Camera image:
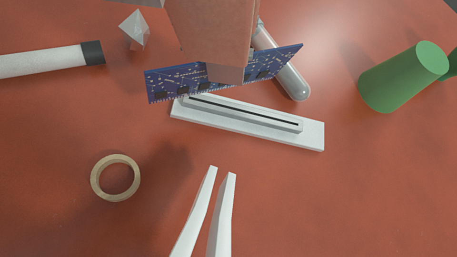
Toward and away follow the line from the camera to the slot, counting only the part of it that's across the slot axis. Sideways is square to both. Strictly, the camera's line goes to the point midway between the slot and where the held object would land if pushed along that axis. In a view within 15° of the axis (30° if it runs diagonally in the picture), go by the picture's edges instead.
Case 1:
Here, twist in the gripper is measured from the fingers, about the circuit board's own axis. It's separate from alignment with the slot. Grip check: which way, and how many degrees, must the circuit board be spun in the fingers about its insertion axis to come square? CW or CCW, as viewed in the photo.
CW 27.6°

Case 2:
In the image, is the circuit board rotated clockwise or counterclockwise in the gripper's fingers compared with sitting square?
counterclockwise

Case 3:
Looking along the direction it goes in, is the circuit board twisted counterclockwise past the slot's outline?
Yes.

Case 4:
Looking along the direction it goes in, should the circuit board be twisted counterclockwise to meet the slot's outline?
No.

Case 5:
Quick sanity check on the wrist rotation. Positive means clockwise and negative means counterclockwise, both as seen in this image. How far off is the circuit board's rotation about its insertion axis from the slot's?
-27.3°

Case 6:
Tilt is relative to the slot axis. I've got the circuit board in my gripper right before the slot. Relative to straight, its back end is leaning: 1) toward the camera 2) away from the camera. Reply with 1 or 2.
1

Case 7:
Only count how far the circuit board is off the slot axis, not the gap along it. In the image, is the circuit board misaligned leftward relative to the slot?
Yes
